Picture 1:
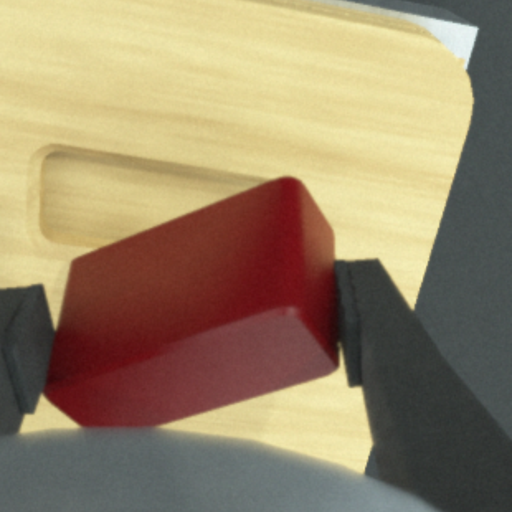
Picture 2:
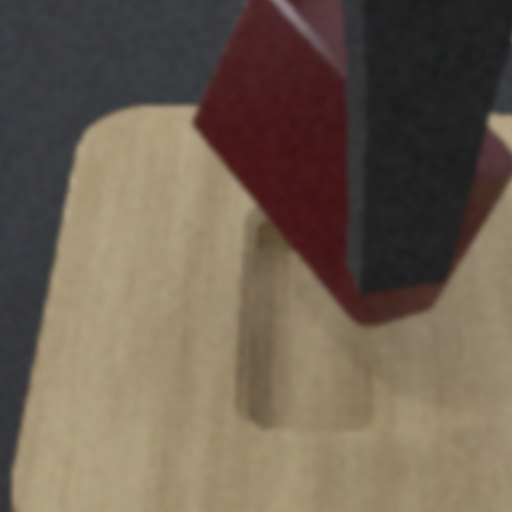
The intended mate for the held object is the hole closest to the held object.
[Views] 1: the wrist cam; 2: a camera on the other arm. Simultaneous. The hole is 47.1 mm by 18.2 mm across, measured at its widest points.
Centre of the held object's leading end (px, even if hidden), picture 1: (200, 249)
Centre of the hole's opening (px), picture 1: (166, 219)
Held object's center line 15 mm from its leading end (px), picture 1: (194, 313)
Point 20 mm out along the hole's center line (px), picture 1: (160, 265)
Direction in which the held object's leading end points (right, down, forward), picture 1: [-0.01, -0.80, 0.60]
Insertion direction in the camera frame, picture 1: [-0.08, -0.54, 0.84]
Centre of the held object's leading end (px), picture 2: (309, 213)
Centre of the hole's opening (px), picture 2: (312, 307)
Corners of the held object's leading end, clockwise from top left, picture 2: (189, 123), (265, 110), (433, 307), (358, 330)
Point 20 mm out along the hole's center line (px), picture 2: (316, 205)
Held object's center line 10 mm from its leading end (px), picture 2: (334, 165)
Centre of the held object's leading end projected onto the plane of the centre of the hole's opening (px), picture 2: (306, 278)
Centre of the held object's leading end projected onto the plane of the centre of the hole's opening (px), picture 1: (201, 219)
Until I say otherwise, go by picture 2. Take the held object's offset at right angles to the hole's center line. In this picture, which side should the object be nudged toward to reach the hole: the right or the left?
It should be nudged toward the right.
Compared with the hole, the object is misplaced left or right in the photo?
Left
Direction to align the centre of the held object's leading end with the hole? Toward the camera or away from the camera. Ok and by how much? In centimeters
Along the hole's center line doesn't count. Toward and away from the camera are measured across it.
0.64 cm toward
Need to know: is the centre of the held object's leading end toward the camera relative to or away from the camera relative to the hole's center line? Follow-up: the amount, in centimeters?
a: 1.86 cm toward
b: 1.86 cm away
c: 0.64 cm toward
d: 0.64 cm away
d
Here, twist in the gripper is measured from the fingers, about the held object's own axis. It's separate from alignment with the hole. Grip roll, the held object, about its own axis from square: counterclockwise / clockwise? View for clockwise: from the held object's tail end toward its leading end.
Counterclockwise
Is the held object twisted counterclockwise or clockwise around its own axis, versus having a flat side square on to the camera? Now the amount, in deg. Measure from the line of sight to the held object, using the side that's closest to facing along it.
34 deg clockwise
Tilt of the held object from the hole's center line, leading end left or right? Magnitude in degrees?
21 deg left
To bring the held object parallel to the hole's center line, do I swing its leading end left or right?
Right
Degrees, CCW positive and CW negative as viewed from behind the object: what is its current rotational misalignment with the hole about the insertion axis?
38°
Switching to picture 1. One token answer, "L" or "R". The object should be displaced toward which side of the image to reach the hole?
L
